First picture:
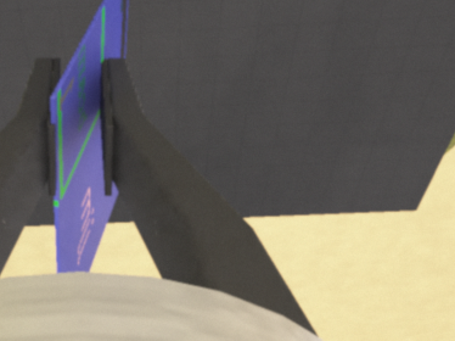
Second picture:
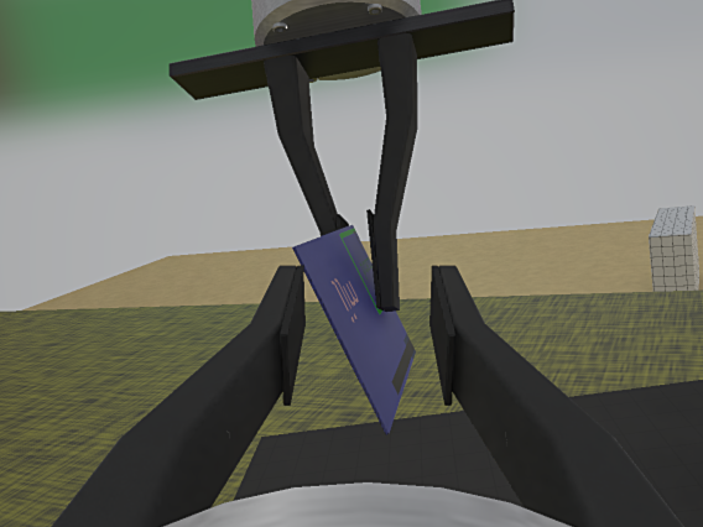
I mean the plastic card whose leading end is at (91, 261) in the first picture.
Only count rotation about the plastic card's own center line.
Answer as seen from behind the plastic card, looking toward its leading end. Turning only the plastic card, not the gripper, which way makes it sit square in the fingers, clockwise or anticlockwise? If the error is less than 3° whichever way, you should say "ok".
Anticlockwise

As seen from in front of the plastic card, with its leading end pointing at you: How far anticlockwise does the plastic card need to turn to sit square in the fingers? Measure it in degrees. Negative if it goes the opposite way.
-18.1

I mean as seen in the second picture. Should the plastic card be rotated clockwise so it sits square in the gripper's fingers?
Yes

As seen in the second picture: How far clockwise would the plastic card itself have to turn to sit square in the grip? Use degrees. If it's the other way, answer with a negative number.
18.1
